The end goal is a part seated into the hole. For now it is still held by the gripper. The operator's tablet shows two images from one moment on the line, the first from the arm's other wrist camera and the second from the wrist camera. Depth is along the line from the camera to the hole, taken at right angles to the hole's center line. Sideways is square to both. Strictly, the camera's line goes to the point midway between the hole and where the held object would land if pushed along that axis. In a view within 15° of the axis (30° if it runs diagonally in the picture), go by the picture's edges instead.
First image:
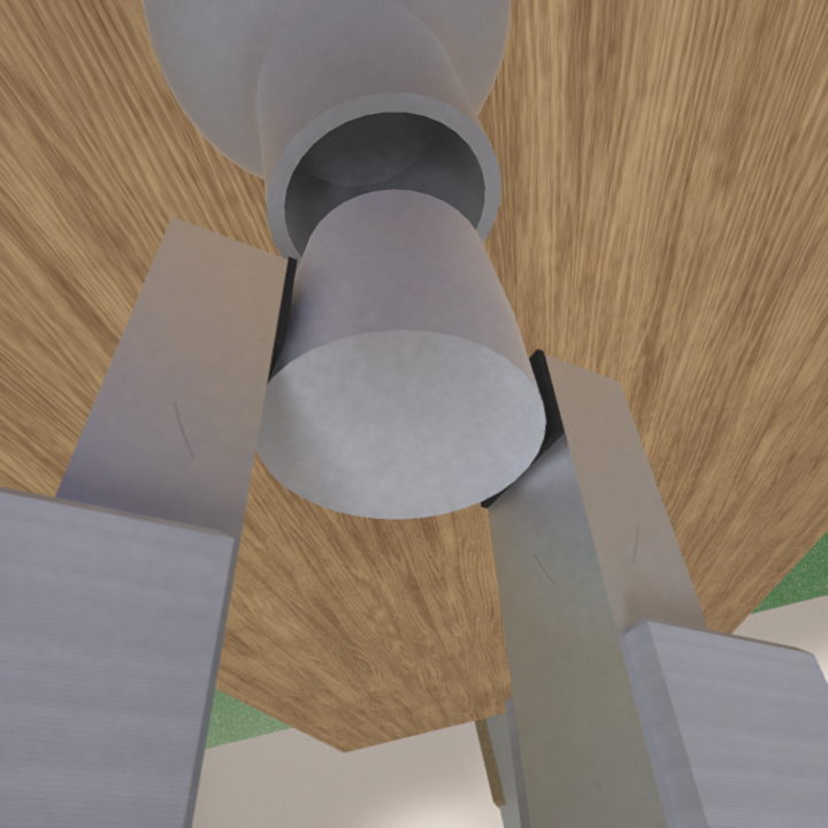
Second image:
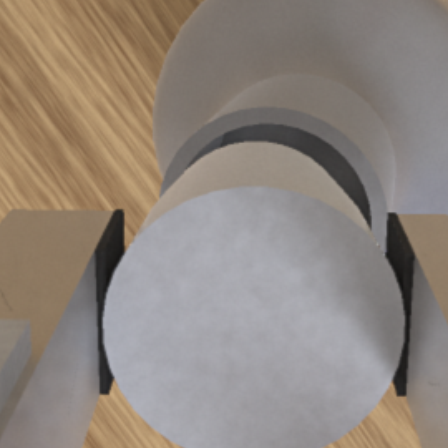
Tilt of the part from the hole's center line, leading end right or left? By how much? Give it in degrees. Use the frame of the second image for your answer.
Left, 9°
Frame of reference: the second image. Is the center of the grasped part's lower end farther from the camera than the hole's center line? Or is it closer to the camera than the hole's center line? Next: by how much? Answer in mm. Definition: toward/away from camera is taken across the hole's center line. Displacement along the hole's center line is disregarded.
Closer, 2 mm
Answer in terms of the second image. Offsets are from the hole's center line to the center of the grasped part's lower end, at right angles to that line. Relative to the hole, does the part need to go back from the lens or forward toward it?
Back from the lens, 2 mm.
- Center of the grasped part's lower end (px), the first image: [395, 274]
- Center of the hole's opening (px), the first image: [387, 211]
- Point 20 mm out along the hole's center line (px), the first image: [409, 292]
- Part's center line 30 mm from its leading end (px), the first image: [399, 417]
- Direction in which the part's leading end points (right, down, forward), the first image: [-0.04, -0.75, 0.66]
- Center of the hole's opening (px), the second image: [271, 221]
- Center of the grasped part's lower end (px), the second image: [255, 232]
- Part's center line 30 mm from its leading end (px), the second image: [254, 316]
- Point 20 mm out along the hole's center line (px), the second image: [248, 264]
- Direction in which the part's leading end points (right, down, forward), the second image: [-0.02, -0.25, 0.97]
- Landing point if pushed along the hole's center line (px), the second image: [270, 207]
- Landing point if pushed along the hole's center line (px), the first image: [381, 224]
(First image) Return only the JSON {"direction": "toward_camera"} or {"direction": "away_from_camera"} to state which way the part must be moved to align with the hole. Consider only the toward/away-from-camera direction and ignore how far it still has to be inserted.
{"direction": "toward_camera"}
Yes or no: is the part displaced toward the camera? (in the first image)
No
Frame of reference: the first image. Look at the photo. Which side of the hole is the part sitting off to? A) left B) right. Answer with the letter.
A
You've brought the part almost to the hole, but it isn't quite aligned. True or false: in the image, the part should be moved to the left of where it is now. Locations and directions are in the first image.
False
